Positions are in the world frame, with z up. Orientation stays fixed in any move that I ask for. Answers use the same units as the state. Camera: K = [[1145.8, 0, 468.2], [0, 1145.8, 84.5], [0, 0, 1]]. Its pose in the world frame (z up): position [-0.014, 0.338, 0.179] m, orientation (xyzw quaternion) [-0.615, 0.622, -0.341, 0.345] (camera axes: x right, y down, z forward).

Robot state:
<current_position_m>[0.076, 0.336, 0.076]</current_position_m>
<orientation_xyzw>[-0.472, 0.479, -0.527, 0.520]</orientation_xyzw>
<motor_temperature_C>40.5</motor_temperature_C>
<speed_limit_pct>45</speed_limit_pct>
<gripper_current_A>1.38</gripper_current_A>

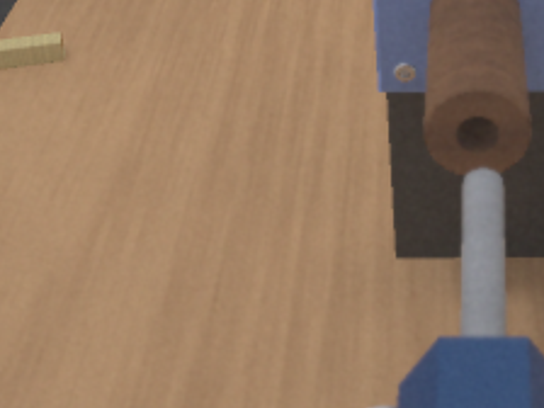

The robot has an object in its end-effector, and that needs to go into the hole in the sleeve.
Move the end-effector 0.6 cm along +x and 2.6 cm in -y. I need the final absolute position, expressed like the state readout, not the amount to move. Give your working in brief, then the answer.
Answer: Now at [0.076, 0.336, 0.076]
Move by [0.006, -0.026, 0.000]
x: 0.076 + 0.006 = 0.082
y: 0.336 - 0.026 = 0.310
z: 0.076 + 0.000 = 0.076
Answer: [0.082, 0.310, 0.076]
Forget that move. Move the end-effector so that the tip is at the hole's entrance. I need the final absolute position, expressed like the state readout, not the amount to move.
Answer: [0.094, 0.337, 0.072]
